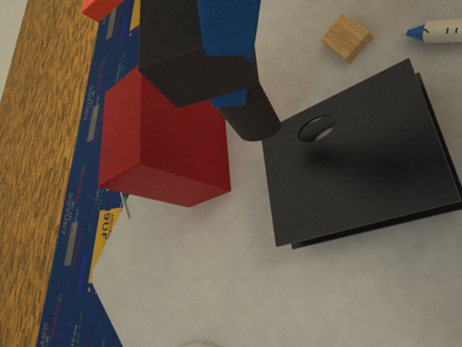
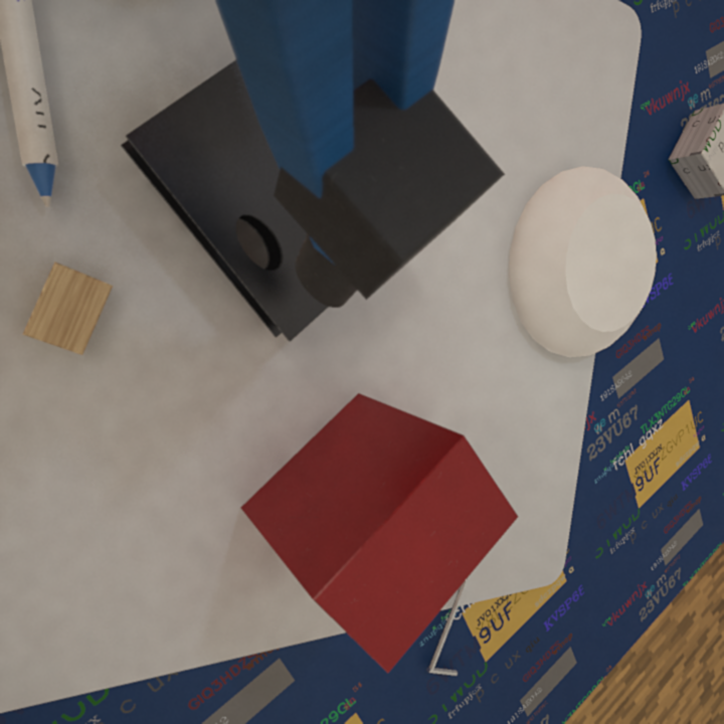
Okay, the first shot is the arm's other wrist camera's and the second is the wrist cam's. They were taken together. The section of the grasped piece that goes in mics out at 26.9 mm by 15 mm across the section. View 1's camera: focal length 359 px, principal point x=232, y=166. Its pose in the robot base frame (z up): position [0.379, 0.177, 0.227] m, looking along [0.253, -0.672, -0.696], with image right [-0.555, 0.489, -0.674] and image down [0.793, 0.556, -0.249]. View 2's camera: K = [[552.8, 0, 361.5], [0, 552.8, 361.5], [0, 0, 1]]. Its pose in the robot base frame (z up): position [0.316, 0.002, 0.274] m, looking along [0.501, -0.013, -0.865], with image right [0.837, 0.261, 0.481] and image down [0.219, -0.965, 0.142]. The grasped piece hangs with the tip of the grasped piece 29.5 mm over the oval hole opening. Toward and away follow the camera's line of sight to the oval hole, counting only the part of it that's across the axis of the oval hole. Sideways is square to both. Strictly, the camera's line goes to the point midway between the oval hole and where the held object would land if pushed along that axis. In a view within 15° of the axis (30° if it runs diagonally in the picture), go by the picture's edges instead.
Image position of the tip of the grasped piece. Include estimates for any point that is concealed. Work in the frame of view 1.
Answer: x=260, y=130
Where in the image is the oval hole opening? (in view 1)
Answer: x=315, y=128
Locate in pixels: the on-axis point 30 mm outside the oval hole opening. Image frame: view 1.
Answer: x=289, y=112
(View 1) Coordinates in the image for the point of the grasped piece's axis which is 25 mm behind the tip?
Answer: x=247, y=110
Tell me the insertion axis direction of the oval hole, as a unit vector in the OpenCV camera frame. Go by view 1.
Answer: [0.67, 0.25, 0.70]
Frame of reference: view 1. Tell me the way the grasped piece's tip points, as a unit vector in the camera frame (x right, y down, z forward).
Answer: [0.35, 0.34, 0.87]
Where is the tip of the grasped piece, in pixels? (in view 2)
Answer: x=320, y=281
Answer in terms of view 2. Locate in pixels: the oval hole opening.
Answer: x=260, y=243
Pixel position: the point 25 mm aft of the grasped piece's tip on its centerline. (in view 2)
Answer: x=333, y=261
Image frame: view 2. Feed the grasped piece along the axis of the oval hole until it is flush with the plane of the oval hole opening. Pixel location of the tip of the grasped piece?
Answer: x=293, y=280
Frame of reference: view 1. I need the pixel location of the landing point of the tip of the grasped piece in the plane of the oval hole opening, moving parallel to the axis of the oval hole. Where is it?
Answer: x=287, y=144
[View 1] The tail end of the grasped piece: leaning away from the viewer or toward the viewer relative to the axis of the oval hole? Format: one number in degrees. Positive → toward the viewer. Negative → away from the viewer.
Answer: 16
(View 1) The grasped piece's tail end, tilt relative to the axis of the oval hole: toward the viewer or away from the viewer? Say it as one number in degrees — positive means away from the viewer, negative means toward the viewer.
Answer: -16
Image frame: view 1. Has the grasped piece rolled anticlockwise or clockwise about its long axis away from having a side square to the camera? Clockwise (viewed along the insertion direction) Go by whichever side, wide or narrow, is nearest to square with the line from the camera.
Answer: clockwise
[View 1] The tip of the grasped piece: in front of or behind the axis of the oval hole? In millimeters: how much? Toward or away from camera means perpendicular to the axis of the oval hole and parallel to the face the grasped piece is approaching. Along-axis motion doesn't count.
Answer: 13.2 mm behind
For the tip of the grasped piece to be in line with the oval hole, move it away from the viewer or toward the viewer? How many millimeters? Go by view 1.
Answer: 13.2 mm toward
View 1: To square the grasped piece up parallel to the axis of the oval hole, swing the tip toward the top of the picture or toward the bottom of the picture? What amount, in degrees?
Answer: 15 degrees up
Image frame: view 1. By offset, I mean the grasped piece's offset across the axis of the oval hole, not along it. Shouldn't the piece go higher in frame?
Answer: Yes
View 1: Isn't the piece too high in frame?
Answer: No
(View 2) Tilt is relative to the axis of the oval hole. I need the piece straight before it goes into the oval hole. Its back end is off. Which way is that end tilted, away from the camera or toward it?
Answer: Toward the camera.
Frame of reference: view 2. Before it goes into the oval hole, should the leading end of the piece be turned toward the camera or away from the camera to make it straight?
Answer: toward
